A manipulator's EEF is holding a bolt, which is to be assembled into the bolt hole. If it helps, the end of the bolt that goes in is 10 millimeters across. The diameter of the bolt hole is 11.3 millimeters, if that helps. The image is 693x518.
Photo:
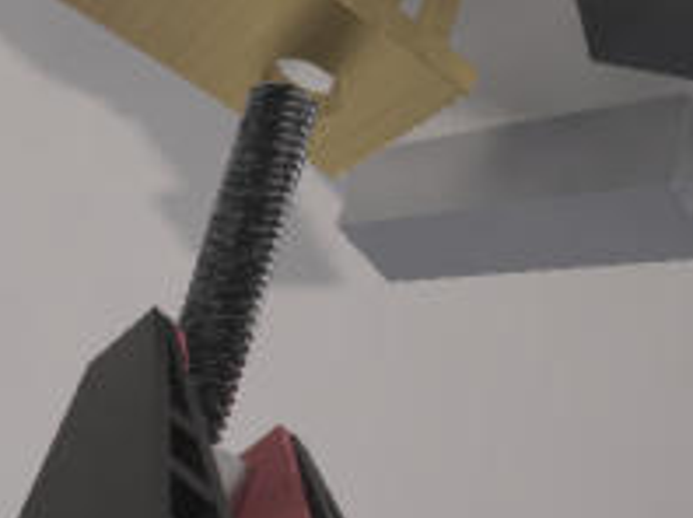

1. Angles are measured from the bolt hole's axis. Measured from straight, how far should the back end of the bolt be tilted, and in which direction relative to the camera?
4°, toward the camera
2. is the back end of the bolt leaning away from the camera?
yes
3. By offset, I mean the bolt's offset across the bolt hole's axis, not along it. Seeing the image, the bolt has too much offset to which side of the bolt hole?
The left
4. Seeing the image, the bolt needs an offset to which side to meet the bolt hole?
The right
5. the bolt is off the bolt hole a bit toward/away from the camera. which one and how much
away, 3.0 mm
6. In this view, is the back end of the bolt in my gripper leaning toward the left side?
No
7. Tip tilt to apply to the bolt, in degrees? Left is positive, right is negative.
-8°
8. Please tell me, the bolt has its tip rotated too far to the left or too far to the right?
Too far to the left.
